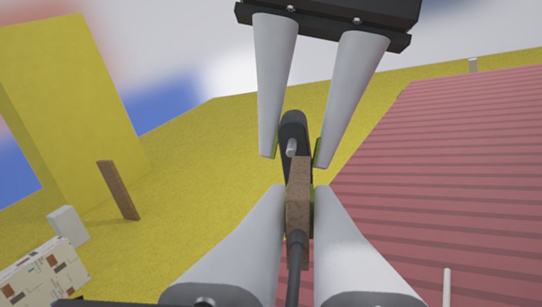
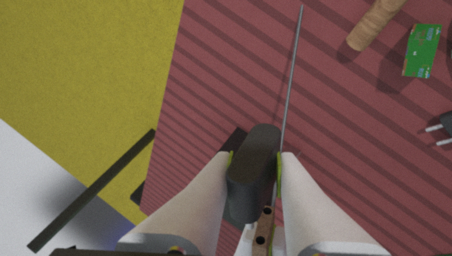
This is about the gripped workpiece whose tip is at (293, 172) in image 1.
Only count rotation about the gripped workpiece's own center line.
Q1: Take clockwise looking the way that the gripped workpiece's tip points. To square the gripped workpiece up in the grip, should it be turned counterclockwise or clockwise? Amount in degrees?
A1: 19° counterclockwise
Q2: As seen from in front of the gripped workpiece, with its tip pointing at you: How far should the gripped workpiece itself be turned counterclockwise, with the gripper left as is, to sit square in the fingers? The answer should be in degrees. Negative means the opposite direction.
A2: -19
